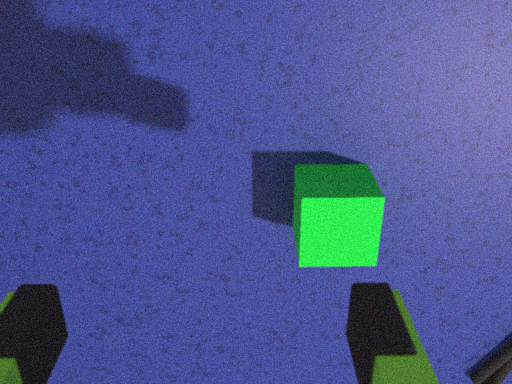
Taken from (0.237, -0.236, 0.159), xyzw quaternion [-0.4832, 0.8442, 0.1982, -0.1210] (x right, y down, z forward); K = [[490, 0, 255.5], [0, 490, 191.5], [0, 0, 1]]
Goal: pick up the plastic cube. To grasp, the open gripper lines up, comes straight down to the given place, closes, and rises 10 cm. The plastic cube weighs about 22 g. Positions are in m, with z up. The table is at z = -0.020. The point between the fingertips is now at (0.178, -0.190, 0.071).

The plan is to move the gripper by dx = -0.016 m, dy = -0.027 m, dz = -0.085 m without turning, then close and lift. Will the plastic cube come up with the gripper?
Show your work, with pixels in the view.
Open fingertips: (221, 163) and (390, 163)
Their height above the table: 0.006 m
Way in: clear.
The fingers overlap it by 0.023 m from their tips.
They only catch its edge, so the first finger pushes it aside.
Answer: No

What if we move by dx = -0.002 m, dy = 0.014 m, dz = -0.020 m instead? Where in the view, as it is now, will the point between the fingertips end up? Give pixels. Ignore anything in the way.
(173, 286)
